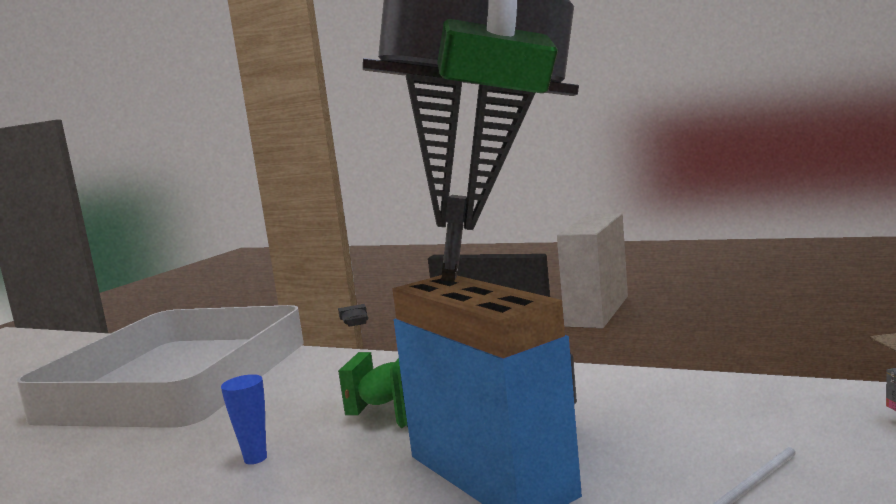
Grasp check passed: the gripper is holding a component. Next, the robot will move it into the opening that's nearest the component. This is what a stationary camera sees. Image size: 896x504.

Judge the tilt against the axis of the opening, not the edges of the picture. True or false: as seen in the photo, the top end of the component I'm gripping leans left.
False
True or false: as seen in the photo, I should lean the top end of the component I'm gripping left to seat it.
True
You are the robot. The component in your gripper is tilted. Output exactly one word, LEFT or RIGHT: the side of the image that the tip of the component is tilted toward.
LEFT
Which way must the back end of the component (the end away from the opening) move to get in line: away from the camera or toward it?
Toward it
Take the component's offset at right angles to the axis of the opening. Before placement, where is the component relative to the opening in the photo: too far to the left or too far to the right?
It's too far to the right.
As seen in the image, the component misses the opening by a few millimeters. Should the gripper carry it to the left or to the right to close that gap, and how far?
To the left, 3.2 mm
